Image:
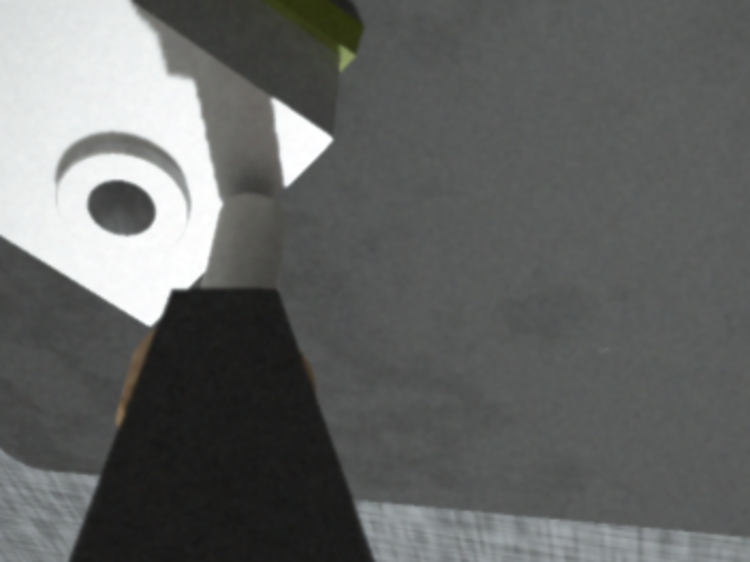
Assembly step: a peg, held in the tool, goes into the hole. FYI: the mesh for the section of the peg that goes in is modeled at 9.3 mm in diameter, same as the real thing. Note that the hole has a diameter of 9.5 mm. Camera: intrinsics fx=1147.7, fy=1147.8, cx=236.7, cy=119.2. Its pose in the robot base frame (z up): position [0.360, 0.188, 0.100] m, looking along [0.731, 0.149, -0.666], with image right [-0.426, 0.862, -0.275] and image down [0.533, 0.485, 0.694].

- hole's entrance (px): (121, 208)
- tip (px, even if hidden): (252, 219)
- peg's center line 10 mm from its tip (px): (243, 268)
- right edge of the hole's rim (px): (156, 217)
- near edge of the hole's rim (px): (127, 180)
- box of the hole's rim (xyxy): [86, 179, 156, 236]
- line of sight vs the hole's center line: 39.5°
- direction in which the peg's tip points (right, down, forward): [0.12, -0.54, 0.83]
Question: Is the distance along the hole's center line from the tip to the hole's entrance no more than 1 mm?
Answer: yes
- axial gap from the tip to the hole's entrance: 0.1 mm
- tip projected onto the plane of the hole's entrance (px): (252, 218)
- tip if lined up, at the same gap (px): (121, 209)
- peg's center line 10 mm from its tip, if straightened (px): (243, 268)
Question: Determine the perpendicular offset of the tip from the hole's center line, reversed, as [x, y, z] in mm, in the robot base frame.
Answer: [8.1, -15.3, 2.7]
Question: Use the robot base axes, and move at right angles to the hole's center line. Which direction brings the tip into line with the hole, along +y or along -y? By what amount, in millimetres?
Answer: -y, 15.3 mm
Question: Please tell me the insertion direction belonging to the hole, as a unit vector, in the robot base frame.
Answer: [0.27, -0.03, -0.96]
